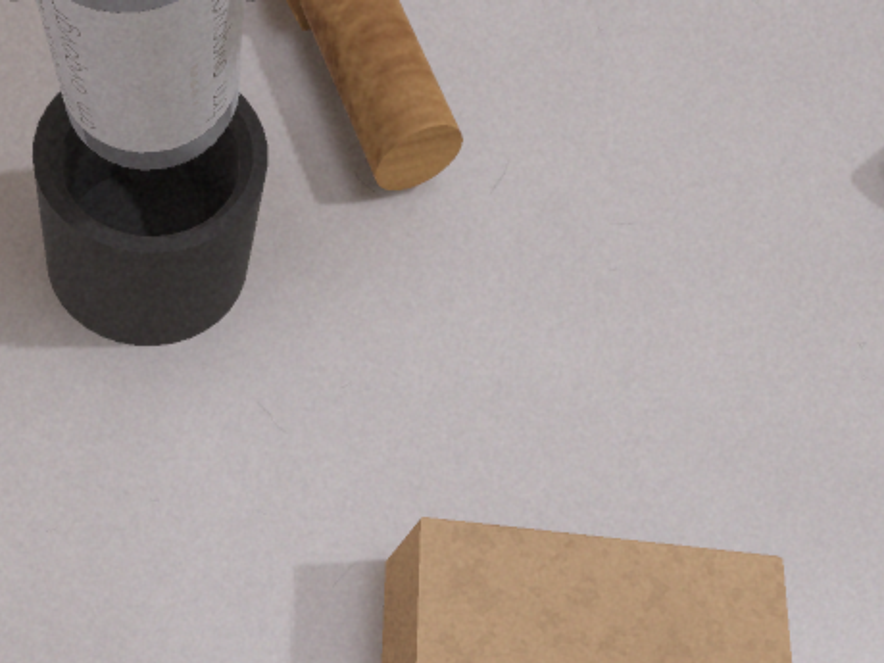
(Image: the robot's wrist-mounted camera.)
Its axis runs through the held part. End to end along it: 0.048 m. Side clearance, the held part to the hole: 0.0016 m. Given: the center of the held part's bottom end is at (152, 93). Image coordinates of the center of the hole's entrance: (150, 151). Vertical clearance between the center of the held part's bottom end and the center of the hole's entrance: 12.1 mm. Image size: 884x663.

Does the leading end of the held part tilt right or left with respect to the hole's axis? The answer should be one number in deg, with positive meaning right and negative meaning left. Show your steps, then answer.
Leading end at (152, 93)
10 mm back along its center line: (147, 53)
If it were straight, that would be at (153, 41)
The difference has a component of 5.8 px left
At about 6.84 px/mm, that's 5.8 / 6.84 = 0.8 mm
Its rear end leans asin(0.8 / 10) = 5° that way, so its leading end points right
=> 5
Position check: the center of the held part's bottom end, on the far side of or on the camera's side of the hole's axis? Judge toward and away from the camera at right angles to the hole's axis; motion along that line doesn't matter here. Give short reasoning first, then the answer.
Leading end at (152, 93), hole at (150, 151)
Gap along the axis ≈ 12.1 mm
Pushed straight in, it lands at (150, 147)
Its miss has a component of 3.6 px away from the camera
Scale that way ≈ 4.93 px/mm
Offset = 3.6 / 4.93 = 0.7 mm
=> Far side
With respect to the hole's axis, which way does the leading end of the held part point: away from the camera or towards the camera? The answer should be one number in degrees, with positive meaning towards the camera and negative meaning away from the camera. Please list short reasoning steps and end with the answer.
Leading end at (152, 93)
10 mm back along its center line: (147, 53)
If it were straight, that would be at (153, 41)
The difference has a component of 10.8 px towards the camera
At about 5.44 px/mm, that's 10.8 / 5.44 = 2.0 mm
Its rear end leans asin(2.0 / 10) = 12° that way, so its leading end points away from the camera
=> -12
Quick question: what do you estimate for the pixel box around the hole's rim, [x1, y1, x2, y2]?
[59, 78, 241, 228]
